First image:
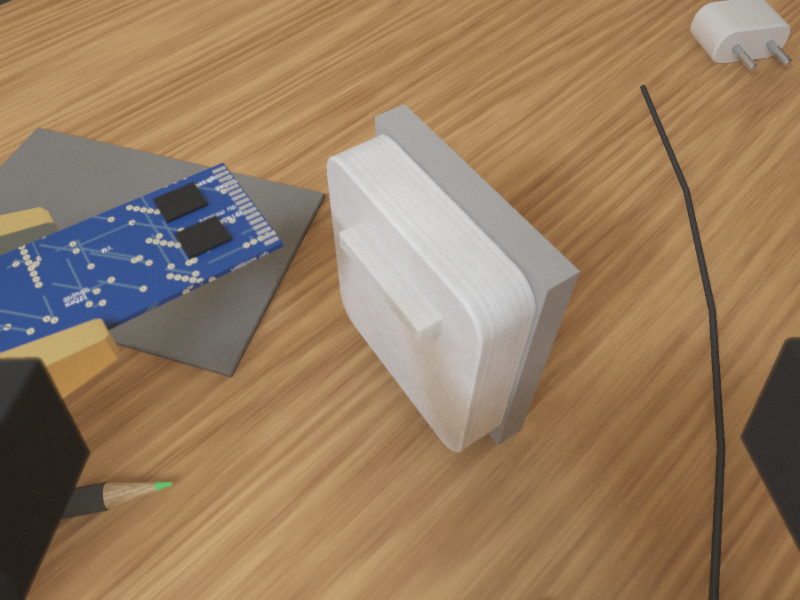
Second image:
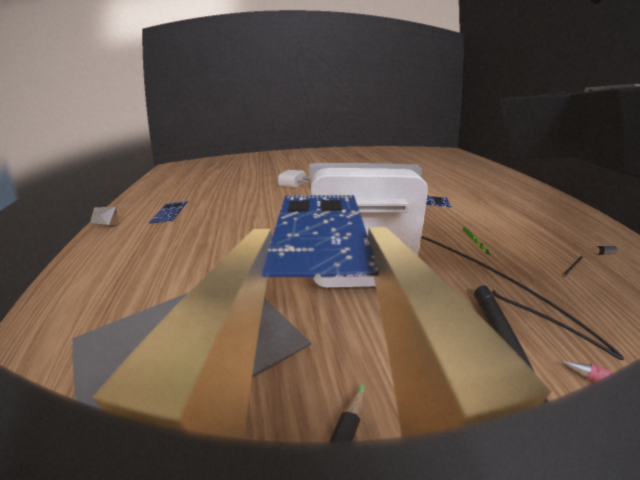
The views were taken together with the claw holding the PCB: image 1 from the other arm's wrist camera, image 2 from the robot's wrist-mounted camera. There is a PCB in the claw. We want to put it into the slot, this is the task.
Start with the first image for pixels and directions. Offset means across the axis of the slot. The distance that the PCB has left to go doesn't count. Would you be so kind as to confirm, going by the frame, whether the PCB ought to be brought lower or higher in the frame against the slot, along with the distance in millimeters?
Lower, 33.3 mm

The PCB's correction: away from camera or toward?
Toward the camera.
